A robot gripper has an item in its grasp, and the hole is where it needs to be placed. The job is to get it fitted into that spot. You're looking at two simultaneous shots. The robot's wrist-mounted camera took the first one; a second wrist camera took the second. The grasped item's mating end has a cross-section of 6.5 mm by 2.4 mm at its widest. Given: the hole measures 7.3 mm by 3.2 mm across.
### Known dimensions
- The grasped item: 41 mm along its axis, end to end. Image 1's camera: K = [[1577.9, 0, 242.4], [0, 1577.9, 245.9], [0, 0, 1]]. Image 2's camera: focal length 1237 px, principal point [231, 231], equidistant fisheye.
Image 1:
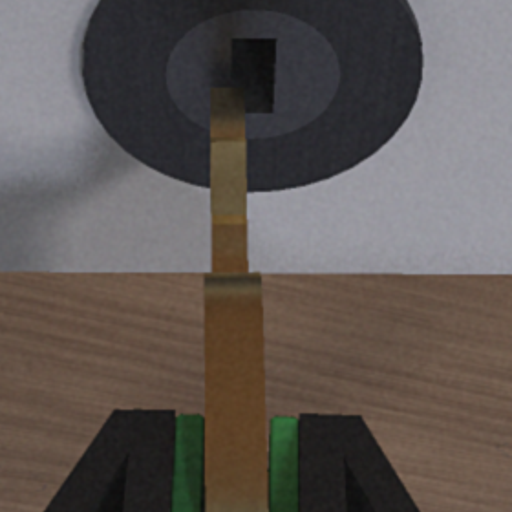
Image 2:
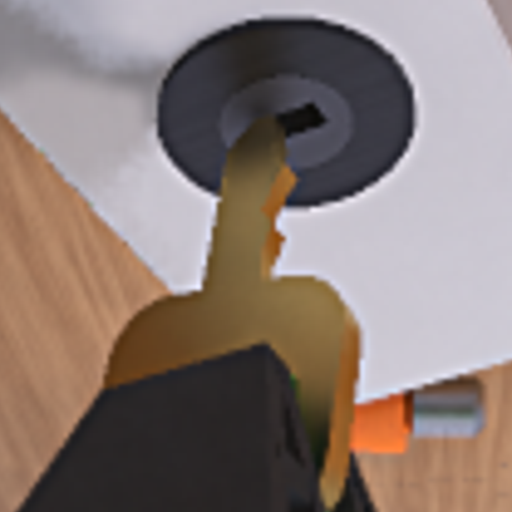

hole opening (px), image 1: [252, 76]
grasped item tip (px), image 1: [226, 96]
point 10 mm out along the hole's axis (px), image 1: [254, 177]
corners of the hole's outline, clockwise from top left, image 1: [231, 37], [276, 38], [273, 113], [230, 112]
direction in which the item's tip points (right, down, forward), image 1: [-0.02, -0.85, 0.52]
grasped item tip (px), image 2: [270, 124]
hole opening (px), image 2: [286, 124]
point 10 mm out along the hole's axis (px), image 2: [288, 205]
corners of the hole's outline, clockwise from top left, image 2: [244, 127], [314, 101], [328, 122], [259, 147]
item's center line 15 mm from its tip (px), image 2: [246, 259]
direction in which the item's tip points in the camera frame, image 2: [0.15, -0.81, 0.56]
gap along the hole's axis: 1.3 mm
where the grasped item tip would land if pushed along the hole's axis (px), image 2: [269, 115]
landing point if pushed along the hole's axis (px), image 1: [226, 84]
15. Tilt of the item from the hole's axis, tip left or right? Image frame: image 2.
right
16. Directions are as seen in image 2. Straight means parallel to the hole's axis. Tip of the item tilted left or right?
Right
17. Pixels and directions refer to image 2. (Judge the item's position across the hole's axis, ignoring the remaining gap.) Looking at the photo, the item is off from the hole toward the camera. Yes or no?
Yes
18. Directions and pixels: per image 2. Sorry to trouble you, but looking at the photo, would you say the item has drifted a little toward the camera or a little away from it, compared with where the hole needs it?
toward
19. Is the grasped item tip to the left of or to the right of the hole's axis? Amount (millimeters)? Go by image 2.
1.5 mm left
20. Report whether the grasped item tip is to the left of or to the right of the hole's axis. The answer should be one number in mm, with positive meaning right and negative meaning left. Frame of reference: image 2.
-1.5
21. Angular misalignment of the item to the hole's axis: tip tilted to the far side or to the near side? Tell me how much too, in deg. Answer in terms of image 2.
5 degrees to the near side
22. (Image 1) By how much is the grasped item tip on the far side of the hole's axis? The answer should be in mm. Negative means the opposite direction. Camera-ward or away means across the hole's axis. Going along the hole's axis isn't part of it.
0.7
